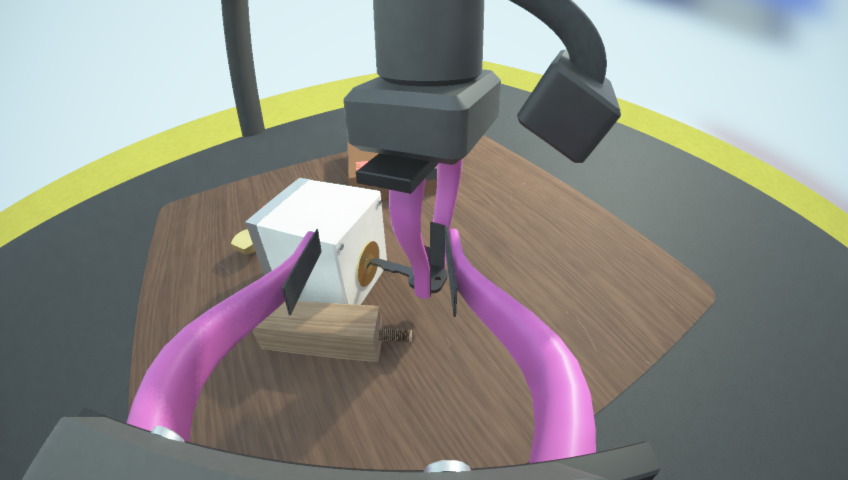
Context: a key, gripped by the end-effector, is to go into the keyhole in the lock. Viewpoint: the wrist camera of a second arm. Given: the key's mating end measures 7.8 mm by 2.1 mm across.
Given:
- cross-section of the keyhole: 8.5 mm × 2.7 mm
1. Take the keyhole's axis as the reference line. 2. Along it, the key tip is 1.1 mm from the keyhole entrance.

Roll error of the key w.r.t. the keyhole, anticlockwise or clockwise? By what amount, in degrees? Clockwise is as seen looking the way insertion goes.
Unclear from this view: probably between 14° clockwise and 26° anticlockwise. A closer look or another angle would help.

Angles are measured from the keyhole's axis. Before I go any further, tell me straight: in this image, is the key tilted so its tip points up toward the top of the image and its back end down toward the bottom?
Yes

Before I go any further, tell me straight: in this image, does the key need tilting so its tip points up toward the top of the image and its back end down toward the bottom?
No

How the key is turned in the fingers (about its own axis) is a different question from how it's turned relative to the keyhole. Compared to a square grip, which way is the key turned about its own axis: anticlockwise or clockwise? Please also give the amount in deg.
Hard to tell from this view: somewhere between 11° clockwise and 28° anticlockwise. I'd look again from closer, or from another side.

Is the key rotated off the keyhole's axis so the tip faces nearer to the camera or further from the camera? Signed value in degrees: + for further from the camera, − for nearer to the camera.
+2

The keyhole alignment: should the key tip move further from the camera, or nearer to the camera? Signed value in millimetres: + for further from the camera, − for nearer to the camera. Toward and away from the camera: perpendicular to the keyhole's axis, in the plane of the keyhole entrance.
+2.0

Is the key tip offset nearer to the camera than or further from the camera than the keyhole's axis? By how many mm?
2.0 mm nearer

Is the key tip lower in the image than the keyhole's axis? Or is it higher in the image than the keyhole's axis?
Higher

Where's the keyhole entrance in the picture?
[369, 264]

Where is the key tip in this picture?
[370, 261]

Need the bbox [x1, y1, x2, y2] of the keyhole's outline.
[366, 258, 372, 269]

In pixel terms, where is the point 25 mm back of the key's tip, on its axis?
[404, 271]

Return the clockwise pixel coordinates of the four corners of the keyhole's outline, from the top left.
[371, 258], [372, 261], [366, 269], [366, 266]

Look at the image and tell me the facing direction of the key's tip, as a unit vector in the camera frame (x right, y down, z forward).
[-0.92, -0.23, 0.32]

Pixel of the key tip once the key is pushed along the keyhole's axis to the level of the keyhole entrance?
[368, 261]
